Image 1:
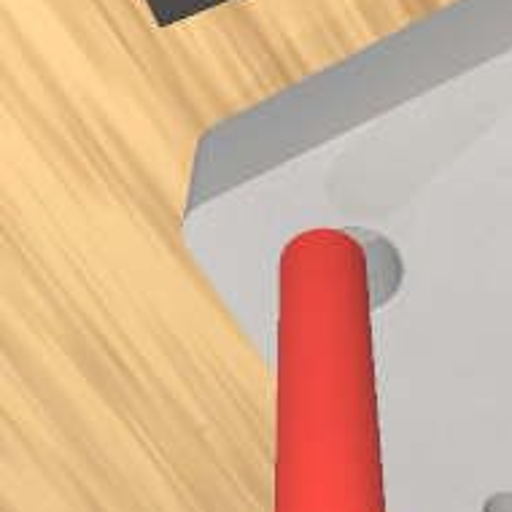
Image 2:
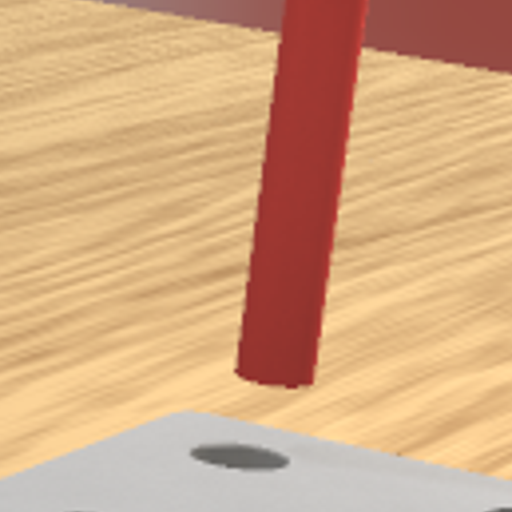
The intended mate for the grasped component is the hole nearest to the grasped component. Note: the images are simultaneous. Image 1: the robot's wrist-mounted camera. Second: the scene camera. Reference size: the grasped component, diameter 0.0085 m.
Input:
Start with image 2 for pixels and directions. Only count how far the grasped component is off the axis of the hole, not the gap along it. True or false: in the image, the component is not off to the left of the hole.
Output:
True
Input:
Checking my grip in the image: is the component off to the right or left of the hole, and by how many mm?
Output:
Right, 3 mm
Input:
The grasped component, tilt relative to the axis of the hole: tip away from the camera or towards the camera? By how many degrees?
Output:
1.2 degrees away
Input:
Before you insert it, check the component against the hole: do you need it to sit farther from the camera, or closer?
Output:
Closer
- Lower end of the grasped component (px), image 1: (322, 265)
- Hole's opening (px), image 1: (352, 273)
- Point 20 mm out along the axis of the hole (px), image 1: (354, 391)
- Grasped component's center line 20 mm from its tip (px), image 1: (326, 391)
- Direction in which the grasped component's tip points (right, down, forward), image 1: [0.00, -0.42, 0.91]
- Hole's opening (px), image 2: (238, 456)
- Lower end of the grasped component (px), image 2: (274, 377)
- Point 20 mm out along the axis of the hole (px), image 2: (261, 270)
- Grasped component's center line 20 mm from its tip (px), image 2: (299, 192)
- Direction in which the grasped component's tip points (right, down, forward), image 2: [-0.11, 0.94, 0.33]
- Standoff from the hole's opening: 0.008 m
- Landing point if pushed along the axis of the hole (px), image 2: (265, 446)
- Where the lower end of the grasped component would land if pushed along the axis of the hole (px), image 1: (323, 225)
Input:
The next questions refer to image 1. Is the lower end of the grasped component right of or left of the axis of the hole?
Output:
Left
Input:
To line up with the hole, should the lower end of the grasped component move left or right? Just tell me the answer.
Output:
Right
